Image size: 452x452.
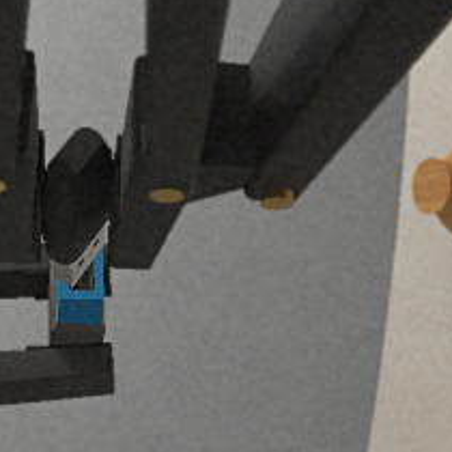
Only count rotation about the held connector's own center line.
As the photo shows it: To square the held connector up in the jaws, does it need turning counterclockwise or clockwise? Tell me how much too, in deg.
counterclockwise, 32 degrees

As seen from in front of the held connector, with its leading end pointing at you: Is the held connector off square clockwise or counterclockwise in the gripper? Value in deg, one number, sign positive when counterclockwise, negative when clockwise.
32
